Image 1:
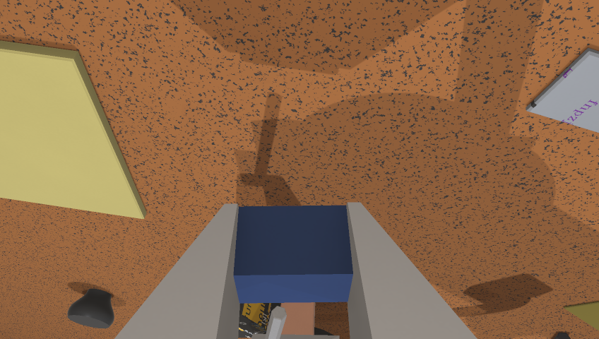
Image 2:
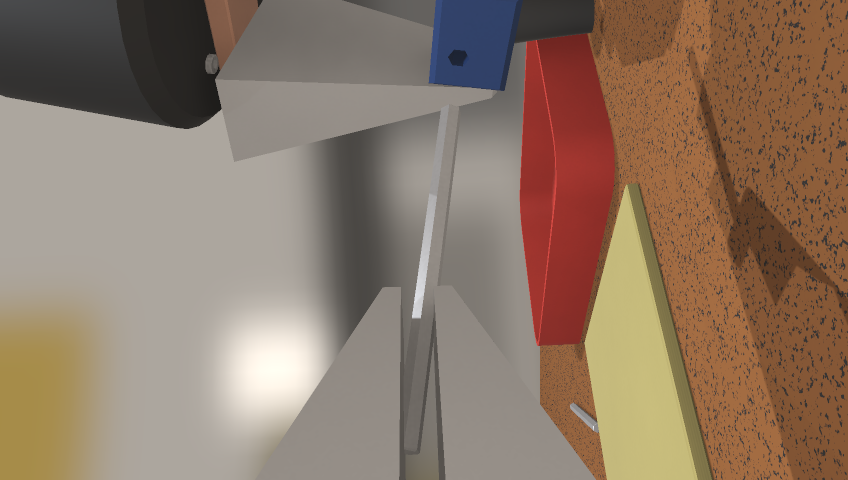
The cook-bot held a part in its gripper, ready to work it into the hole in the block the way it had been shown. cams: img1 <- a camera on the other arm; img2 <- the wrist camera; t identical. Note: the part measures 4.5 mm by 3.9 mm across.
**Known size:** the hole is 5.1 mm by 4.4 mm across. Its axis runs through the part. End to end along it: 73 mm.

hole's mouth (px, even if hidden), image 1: x=278, y=281
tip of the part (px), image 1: x=279, y=312
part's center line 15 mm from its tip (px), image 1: x=273, y=333
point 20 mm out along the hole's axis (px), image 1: x=280, y=313
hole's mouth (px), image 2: x=458, y=58
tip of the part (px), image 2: x=451, y=110
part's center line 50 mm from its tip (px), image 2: x=423, y=323
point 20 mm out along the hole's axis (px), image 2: x=453, y=115
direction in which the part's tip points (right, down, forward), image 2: [0.13, -0.86, 0.49]
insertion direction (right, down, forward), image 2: [0.09, -0.79, 0.61]
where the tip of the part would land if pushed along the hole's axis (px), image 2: x=455, y=58
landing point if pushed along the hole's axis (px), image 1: x=277, y=283
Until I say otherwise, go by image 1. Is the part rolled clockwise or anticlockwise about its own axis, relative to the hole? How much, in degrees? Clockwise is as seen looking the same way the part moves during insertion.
clockwise, 15°
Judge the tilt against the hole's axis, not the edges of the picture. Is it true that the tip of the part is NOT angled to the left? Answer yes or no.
yes
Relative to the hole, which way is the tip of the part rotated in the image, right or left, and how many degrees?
Right, 9 degrees
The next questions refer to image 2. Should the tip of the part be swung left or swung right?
It should be swung left.
